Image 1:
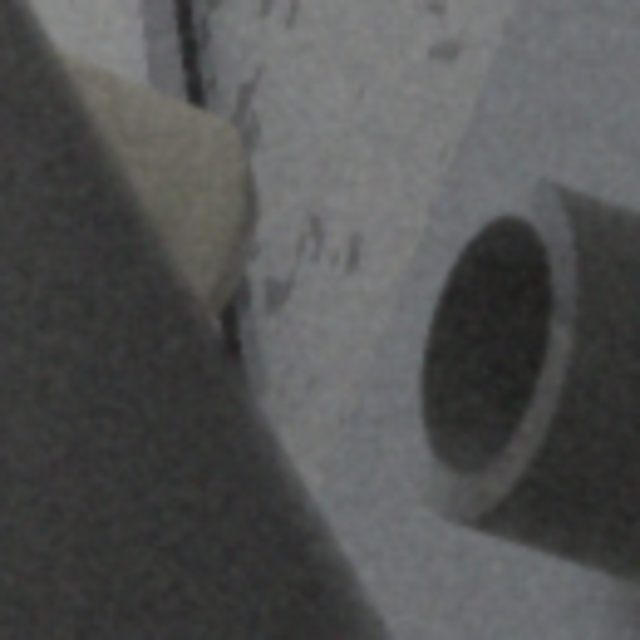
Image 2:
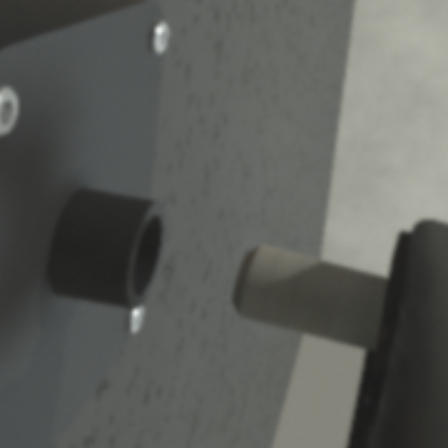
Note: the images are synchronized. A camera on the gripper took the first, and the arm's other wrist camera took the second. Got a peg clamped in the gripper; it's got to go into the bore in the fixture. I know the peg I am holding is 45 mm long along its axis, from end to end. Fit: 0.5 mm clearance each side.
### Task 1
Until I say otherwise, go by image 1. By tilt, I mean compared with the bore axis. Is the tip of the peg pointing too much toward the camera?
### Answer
No
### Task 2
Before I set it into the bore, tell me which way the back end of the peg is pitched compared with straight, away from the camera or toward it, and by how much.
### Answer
Toward the camera by 2°
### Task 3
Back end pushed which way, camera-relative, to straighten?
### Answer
Away from the camera.
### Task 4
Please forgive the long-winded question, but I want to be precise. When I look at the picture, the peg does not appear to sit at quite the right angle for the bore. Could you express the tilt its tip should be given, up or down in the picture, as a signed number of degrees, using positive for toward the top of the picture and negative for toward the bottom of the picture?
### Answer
+4°
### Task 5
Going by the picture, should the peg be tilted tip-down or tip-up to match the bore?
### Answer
tip-up
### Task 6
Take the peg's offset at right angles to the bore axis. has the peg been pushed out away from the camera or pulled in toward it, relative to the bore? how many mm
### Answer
pulled in toward the camera, 1 mm
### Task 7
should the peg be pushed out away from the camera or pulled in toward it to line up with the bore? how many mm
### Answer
pushed out away from the camera, 1 mm
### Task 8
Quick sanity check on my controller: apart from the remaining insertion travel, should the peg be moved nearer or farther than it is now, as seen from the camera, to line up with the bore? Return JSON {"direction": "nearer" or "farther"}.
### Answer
{"direction": "farther"}
